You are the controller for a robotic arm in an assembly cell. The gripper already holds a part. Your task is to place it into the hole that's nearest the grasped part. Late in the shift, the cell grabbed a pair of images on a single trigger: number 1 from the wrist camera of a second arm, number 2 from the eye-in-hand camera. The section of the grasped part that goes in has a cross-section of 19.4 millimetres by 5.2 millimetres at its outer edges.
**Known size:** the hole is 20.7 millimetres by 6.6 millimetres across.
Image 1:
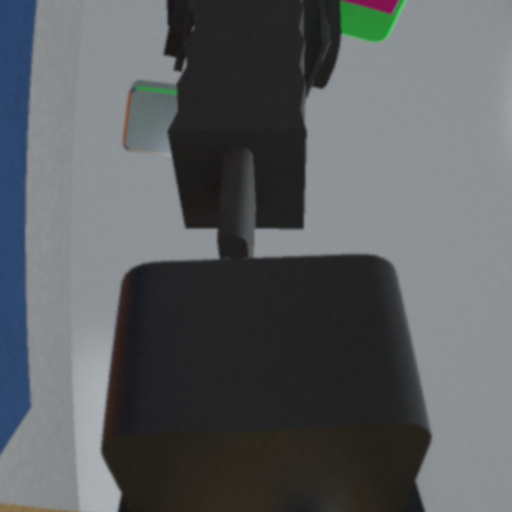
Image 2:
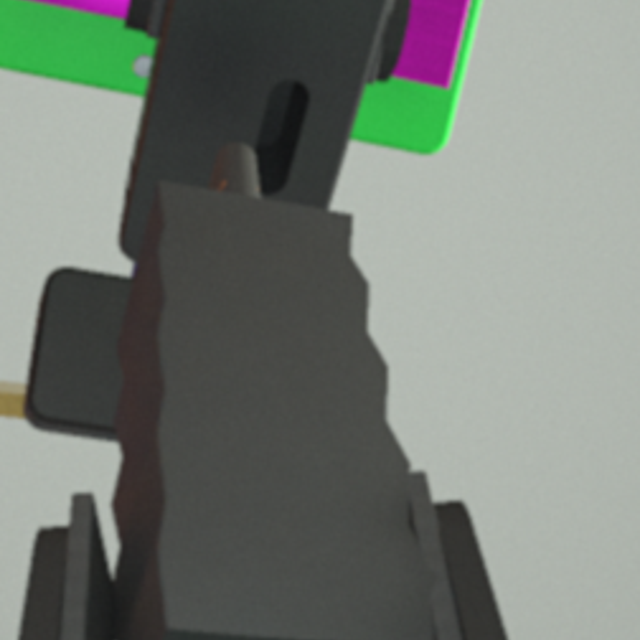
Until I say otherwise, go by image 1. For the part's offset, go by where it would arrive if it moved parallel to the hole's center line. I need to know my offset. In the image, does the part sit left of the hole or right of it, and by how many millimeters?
Left of it, 9 mm

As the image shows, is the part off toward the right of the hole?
No

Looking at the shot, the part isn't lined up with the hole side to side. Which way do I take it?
Right

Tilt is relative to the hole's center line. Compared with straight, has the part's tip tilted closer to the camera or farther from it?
Farther from the camera.

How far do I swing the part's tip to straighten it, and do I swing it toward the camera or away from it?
7°, toward the camera

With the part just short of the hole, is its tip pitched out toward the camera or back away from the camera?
Back away from the camera

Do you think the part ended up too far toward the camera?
Yes

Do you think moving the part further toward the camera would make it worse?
Yes

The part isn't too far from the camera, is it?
No, it isn't.

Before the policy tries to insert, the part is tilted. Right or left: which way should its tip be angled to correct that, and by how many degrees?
Right, 3 degrees

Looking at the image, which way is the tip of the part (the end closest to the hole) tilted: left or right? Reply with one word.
left
